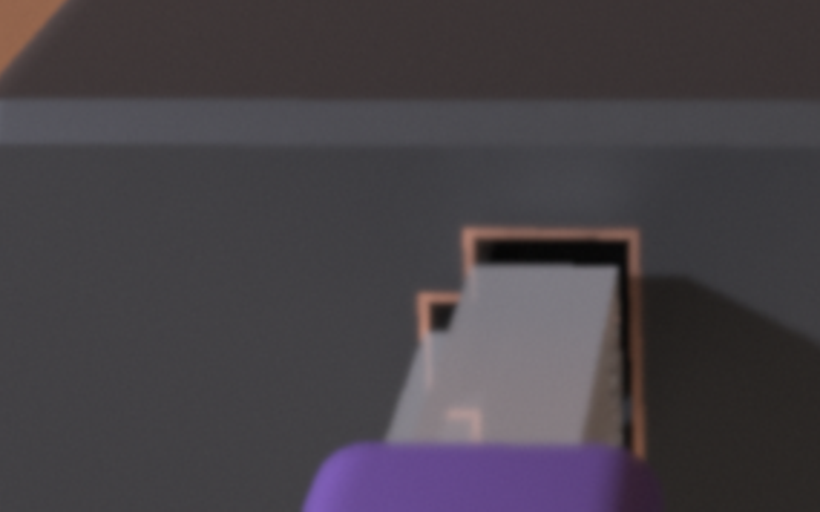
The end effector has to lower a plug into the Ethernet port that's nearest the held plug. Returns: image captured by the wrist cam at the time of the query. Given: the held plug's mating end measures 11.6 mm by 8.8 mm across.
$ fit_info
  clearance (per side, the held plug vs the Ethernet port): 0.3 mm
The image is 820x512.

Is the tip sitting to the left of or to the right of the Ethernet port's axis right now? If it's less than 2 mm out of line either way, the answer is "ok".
ok
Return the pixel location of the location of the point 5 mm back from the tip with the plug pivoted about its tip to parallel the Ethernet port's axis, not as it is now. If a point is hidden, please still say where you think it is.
(533, 443)
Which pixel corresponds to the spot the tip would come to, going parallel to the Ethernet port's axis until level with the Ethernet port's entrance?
(553, 356)
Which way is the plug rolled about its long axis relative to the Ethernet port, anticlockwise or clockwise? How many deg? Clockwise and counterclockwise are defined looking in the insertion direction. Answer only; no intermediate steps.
0 degrees
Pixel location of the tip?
(548, 378)
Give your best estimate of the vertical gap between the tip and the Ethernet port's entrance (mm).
1.8 mm
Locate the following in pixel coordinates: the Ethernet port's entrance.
(555, 356)
